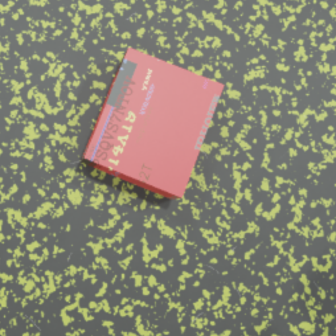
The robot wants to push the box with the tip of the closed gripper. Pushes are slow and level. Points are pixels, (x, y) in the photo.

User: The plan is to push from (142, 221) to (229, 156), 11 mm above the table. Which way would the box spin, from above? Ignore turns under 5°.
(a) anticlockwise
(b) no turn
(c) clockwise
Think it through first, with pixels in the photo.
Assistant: In the photo, it goes mostly right.
The center of mass is at (150, 124).
The push's line passes below the center of mass.
Pushing right, below the center of mass, turns it counterclockwise.
Answer: a
